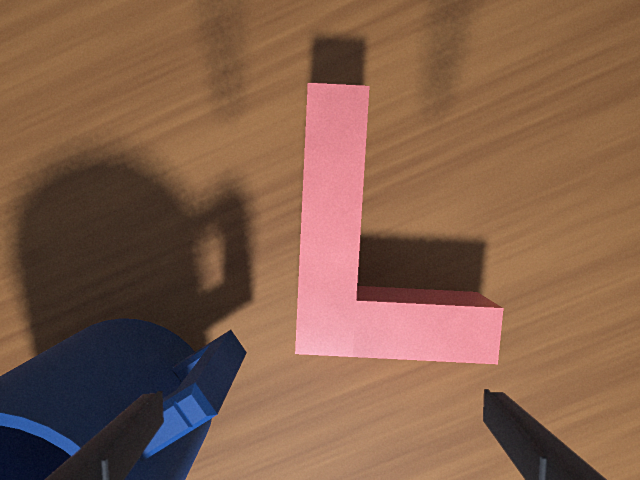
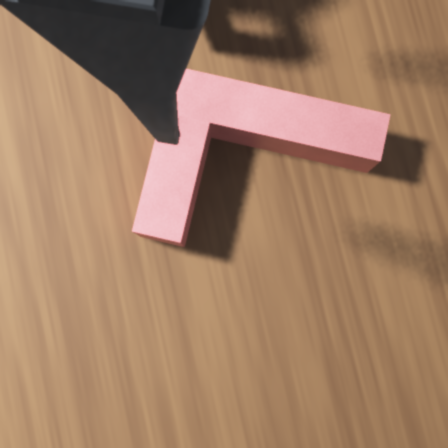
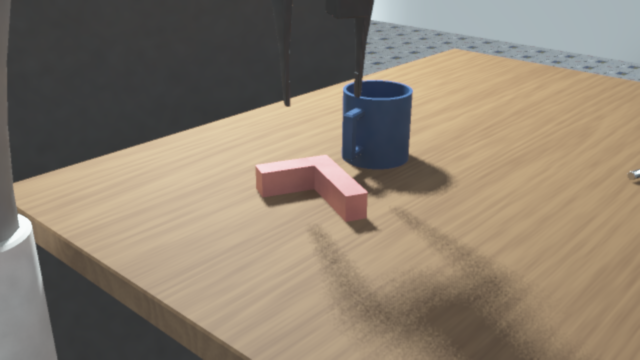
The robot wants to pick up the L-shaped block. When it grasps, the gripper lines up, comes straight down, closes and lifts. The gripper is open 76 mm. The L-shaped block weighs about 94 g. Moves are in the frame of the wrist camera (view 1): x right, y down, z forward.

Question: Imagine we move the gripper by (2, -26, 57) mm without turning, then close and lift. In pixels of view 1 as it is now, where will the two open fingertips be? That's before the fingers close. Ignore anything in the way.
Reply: (225, 275) and (428, 273)

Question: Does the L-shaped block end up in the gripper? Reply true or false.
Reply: false
